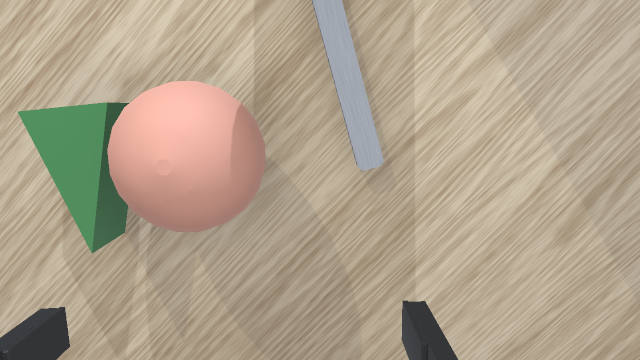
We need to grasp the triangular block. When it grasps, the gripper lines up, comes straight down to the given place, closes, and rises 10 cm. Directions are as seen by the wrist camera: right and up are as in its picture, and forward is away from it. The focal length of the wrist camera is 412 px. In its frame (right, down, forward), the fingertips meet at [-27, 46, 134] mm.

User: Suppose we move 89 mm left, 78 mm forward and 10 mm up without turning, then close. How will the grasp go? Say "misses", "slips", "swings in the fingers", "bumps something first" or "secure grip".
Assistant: secure grip

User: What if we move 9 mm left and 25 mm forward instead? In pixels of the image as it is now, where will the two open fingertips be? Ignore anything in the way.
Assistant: [83, 303] and [364, 298]

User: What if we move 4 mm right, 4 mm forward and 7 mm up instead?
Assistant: [87, 300] and [411, 294]
